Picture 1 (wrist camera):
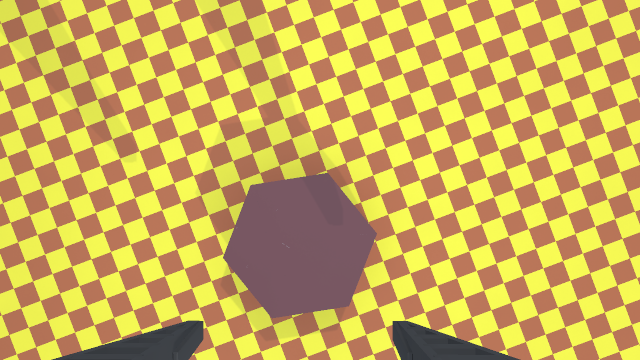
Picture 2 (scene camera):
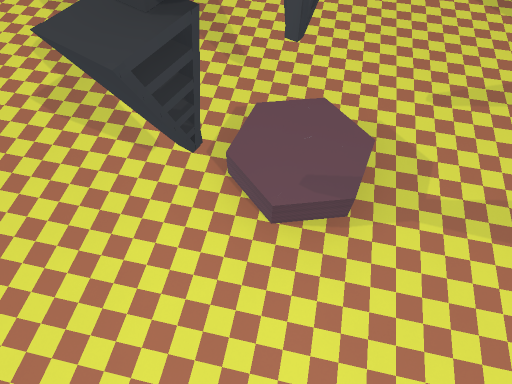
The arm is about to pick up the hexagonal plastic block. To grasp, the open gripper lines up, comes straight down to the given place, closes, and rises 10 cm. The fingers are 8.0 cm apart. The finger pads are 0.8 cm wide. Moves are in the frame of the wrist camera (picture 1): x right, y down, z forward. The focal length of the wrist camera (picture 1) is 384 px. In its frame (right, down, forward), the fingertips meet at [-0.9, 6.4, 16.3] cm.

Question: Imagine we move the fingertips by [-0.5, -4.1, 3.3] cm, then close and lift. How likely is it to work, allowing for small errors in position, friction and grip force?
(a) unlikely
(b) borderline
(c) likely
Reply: b

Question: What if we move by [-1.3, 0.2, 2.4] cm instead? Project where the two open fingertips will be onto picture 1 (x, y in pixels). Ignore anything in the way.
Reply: [192, 315] and [356, 315]

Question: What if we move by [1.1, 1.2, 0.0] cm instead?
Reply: [230, 358] and [418, 358]

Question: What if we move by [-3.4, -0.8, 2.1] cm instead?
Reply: [146, 296] and [312, 296]

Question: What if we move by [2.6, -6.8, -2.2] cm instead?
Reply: [256, 168] and [474, 168]

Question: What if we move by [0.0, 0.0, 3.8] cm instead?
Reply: [225, 301] and [378, 301]
